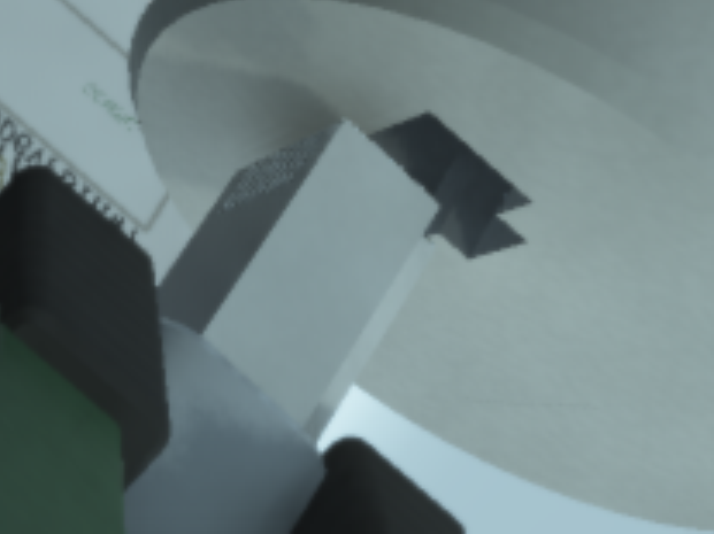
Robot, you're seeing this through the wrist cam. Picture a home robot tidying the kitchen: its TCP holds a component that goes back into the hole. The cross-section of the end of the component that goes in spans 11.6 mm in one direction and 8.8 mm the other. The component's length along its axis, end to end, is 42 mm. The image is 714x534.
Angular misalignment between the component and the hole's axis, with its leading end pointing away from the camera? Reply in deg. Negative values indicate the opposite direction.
2.4

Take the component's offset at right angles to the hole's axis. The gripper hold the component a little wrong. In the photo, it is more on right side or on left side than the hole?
Left side

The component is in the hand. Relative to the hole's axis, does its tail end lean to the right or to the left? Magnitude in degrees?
Left, 1.6°

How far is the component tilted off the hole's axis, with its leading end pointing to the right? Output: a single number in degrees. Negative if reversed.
1.6

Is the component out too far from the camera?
Yes

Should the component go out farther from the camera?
No

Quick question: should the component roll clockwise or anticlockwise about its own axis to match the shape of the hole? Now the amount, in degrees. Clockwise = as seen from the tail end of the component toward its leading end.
Clockwise, 1.1°

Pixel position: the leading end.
[337, 184]

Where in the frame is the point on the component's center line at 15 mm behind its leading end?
[191, 406]

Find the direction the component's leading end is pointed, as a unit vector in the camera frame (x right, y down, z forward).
[0.55, -0.63, 0.55]

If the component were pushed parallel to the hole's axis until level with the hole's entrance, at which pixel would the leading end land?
[353, 158]

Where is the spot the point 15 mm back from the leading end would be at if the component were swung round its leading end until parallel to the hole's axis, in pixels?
[196, 415]
